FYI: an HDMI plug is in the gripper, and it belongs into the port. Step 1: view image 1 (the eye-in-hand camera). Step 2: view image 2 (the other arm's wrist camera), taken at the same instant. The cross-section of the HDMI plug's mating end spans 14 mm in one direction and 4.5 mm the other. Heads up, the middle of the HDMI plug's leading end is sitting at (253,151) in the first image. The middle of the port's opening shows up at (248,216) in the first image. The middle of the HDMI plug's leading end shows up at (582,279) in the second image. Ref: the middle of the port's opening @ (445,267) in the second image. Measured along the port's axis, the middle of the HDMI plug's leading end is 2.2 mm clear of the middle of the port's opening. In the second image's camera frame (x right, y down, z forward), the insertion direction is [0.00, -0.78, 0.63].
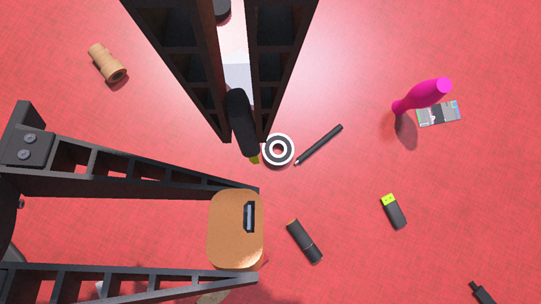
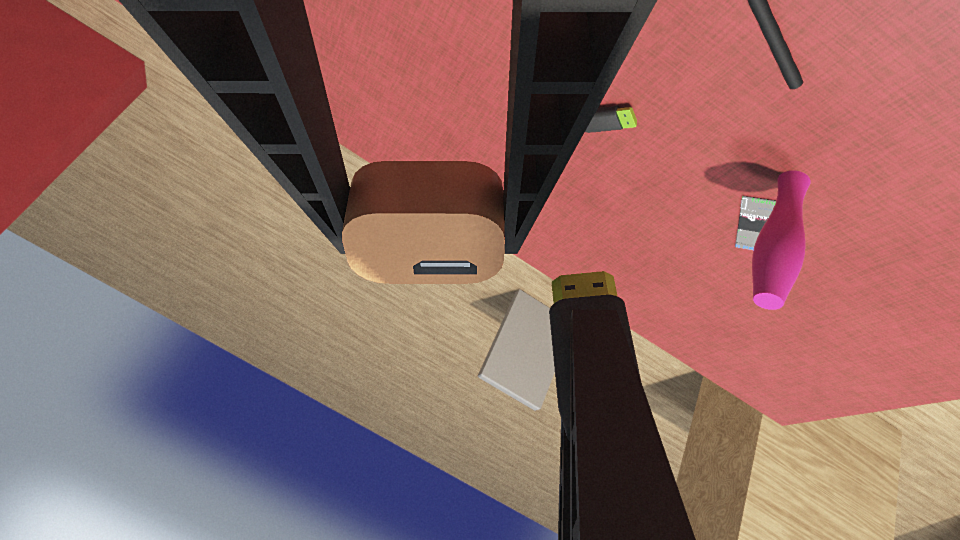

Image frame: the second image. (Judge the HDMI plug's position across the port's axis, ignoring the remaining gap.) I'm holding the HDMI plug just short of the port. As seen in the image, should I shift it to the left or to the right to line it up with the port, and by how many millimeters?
To the left, 31 mm
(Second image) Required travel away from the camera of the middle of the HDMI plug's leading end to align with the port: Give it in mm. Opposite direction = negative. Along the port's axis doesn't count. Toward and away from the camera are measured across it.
-4
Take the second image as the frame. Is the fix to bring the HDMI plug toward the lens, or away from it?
Toward the lens, 4 mm.
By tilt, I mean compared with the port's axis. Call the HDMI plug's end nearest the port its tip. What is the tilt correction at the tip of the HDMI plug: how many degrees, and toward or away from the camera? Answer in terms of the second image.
6° toward the camera
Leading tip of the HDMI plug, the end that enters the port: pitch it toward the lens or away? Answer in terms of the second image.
Toward the lens
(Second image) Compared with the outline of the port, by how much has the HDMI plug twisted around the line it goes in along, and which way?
Anticlockwise, 8°.
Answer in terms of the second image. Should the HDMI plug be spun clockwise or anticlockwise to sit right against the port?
clockwise
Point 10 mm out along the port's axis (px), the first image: (247,208)
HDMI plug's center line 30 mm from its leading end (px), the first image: (241,115)
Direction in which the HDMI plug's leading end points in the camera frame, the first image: [0.12, 0.49, 0.86]
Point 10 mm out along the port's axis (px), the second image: (443,303)
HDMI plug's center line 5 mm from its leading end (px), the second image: (584,295)
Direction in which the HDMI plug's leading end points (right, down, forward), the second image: [0.00, -0.70, 0.71]
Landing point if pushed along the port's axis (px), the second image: (581,271)
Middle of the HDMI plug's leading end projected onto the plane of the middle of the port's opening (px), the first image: (253,154)
